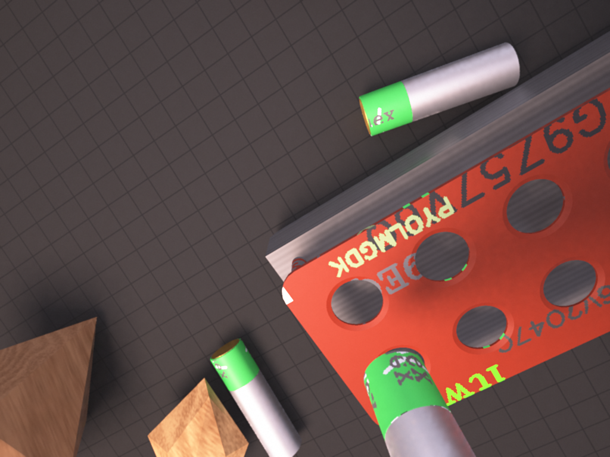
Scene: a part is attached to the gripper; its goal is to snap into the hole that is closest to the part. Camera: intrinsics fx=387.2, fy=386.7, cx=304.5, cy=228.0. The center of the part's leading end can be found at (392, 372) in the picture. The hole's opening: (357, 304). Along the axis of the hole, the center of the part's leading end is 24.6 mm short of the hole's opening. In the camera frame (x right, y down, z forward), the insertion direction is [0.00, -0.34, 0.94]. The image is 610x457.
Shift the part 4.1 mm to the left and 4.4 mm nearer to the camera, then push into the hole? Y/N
No. Swing the part's tail end 6° to the left and 10° nearer to the camera, pivoting on its tip. Then make that move, and push it straight in.
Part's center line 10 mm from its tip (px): (409, 409)
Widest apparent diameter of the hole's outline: 53 px
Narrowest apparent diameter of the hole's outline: 45 px
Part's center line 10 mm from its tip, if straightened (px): (403, 405)
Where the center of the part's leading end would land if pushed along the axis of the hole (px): (374, 313)
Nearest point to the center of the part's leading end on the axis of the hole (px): (371, 360)
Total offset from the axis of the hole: 6.0 mm
